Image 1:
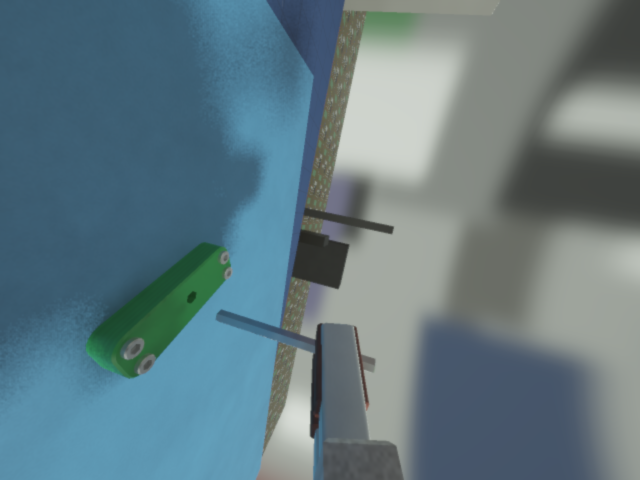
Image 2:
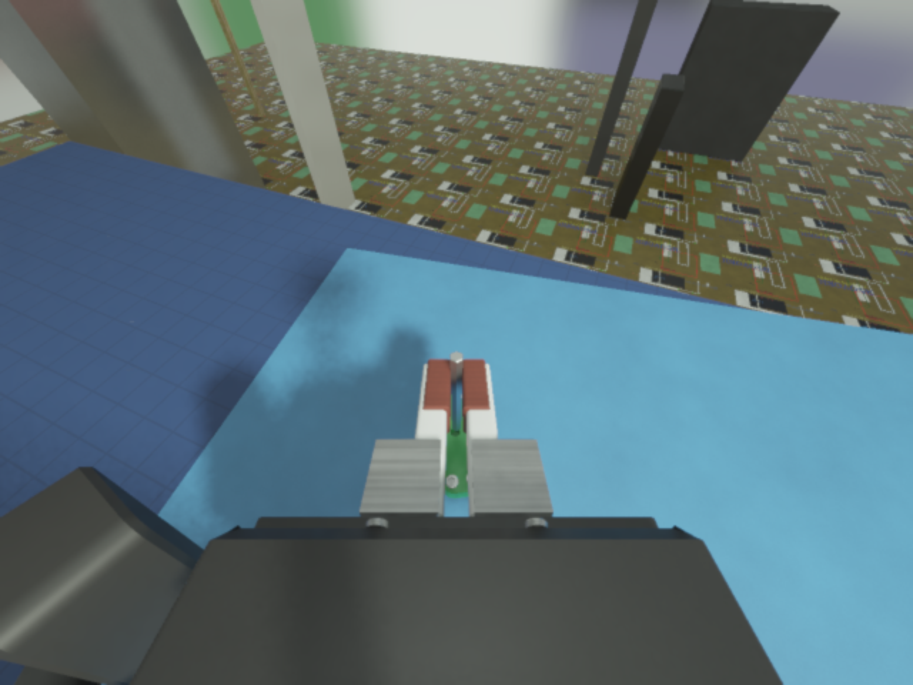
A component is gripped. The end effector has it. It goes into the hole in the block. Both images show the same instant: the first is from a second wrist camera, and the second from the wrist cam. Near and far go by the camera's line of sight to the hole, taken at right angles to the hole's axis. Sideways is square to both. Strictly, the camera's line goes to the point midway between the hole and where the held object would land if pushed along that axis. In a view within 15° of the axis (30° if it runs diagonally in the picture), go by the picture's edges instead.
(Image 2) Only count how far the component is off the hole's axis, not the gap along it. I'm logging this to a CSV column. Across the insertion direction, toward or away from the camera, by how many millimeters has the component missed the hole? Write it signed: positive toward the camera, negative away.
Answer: 3.5
